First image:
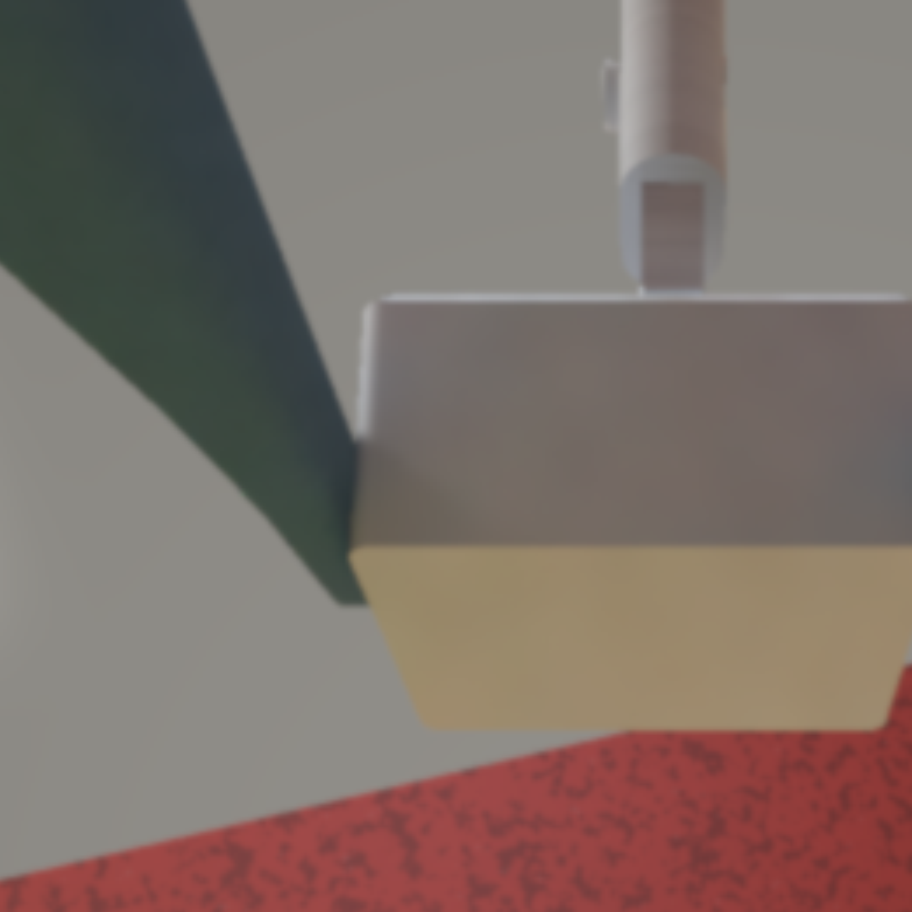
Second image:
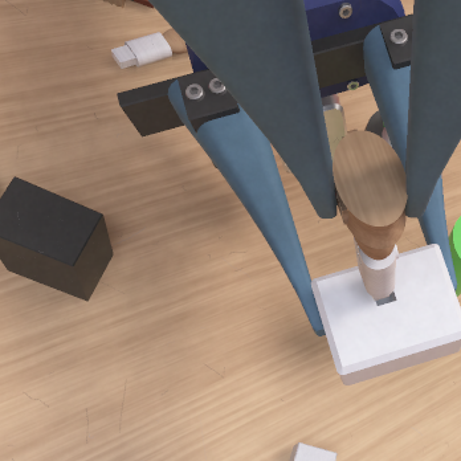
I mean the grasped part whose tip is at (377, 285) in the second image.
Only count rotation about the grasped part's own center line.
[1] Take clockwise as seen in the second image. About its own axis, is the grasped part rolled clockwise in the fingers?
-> No
